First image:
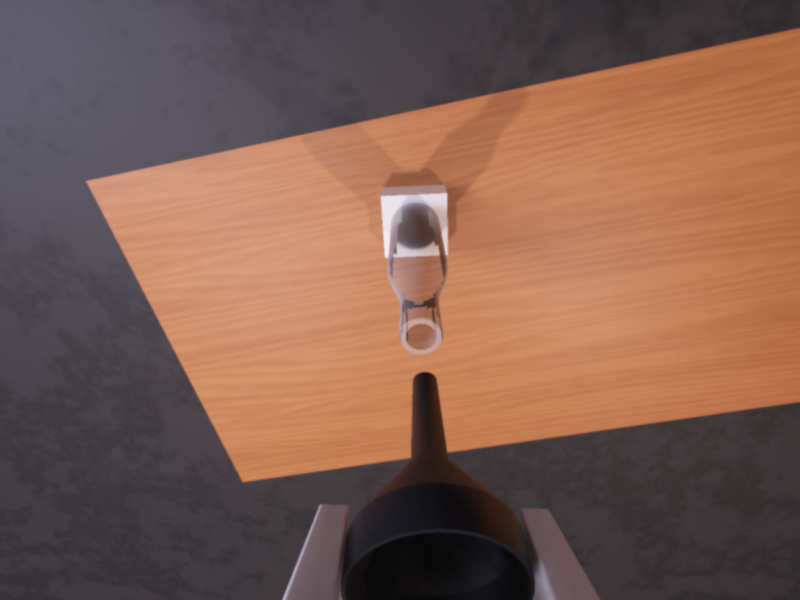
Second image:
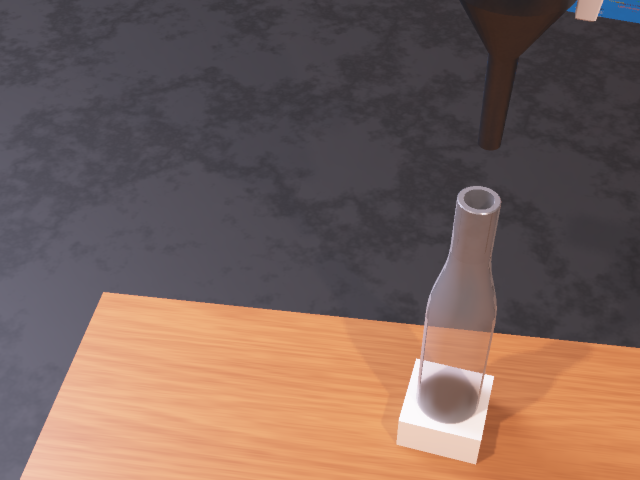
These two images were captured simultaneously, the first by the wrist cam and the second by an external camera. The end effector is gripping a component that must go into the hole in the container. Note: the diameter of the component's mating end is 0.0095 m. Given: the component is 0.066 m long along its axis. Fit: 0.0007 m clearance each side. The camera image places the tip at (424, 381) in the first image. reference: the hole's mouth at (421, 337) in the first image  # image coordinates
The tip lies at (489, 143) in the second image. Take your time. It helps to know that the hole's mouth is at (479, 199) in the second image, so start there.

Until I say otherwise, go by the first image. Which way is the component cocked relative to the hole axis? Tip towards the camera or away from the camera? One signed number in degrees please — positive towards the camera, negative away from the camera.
-1
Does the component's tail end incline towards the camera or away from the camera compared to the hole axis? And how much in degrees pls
Towards, 1 degree
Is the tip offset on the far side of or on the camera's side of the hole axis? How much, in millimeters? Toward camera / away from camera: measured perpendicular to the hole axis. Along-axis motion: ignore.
Far side, 0.6 mm
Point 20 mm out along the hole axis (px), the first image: (423, 370)
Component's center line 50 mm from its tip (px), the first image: (433, 520)
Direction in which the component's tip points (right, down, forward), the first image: [0.00, -0.48, 0.88]
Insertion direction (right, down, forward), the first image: [0.00, -0.49, 0.87]
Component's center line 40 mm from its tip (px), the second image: (506, 35)
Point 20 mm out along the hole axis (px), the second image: (486, 154)
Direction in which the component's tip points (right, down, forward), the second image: [0.00, 0.73, 0.69]
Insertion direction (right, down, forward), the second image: [0.00, 0.72, 0.69]
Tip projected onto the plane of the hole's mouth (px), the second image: (479, 200)
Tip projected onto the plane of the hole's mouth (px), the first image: (422, 338)
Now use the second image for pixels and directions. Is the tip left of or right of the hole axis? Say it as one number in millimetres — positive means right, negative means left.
+0.3
